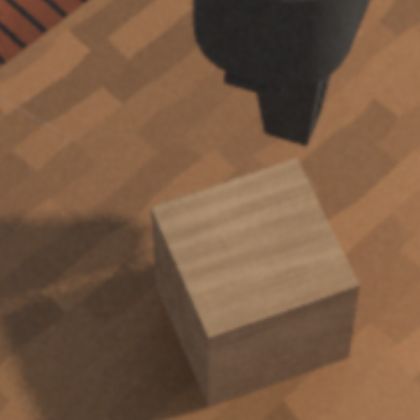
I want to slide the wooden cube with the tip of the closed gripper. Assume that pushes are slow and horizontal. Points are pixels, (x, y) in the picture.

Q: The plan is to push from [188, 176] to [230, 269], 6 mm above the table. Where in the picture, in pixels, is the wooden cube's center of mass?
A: [252, 284]

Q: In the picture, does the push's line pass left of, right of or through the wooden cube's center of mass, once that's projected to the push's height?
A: Through it

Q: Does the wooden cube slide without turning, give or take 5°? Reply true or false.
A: true
